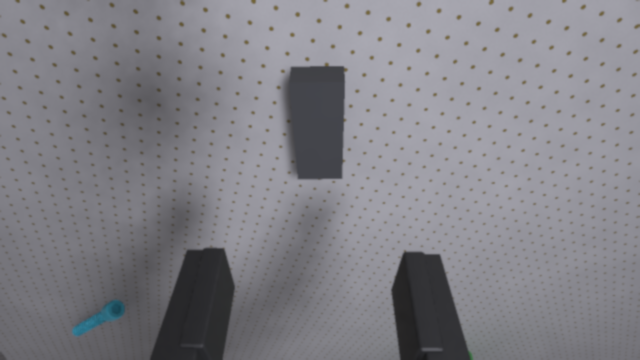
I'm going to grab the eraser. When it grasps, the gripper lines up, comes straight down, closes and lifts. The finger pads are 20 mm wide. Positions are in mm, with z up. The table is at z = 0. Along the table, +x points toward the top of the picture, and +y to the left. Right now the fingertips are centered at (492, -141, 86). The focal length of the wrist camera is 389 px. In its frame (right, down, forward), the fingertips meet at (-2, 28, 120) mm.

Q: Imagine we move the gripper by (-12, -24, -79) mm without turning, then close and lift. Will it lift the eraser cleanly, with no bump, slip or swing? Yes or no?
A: No
